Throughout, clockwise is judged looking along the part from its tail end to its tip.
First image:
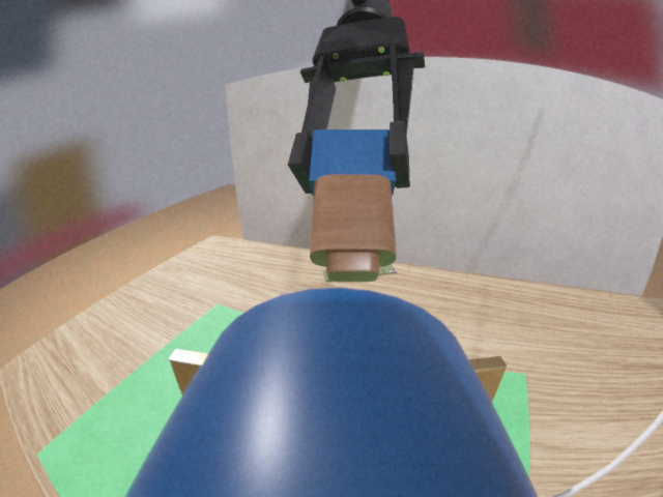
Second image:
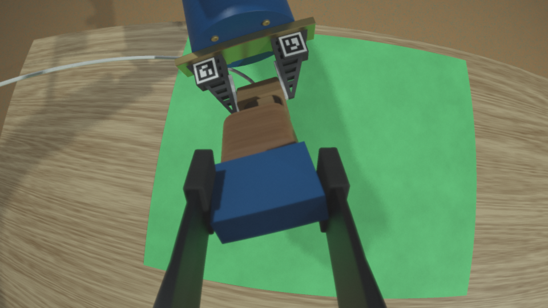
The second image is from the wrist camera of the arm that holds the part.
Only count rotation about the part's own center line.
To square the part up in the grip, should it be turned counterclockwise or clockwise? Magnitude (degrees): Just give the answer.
13° clockwise
